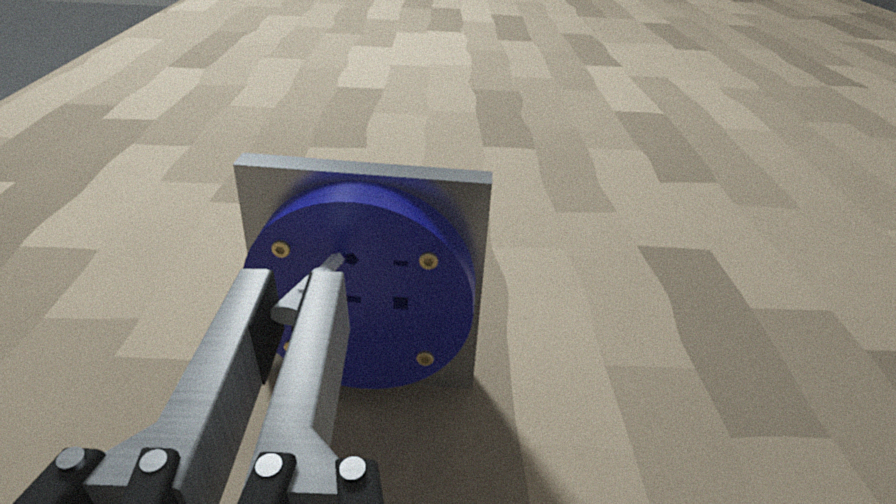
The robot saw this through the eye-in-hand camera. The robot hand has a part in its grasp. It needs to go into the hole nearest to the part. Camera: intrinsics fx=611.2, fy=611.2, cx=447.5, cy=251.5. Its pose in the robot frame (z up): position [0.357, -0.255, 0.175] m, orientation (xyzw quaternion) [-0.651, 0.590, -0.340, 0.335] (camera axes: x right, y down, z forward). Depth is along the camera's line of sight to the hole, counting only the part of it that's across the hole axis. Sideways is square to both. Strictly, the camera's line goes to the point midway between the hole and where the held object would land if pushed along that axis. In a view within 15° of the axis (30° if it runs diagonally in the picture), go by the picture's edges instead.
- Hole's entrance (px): [350, 259]
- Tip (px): [337, 258]
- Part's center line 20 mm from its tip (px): [313, 285]
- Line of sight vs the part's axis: 31 degrees
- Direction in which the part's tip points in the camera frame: [0.18, -0.37, 0.91]

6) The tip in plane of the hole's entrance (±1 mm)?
Yes
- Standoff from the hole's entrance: 0.7 mm
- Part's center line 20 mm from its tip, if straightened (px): [322, 296]
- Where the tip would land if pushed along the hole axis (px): [338, 257]

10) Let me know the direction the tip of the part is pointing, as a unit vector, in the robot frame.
[0.98, -0.12, -0.18]

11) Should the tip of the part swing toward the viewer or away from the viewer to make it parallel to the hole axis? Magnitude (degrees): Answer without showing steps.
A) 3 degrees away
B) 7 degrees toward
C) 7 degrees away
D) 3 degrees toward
B

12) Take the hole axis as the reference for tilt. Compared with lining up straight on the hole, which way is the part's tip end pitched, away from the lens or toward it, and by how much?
Away from the lens, 7°

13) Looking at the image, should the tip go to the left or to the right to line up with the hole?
Right

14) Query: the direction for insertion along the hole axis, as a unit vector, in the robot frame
[1.00, 0.00, 0.00]

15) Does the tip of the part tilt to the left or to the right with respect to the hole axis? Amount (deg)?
Right, 10 degrees

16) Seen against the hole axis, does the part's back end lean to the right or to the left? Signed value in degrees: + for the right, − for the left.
-10

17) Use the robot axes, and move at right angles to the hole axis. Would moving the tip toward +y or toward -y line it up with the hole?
-y
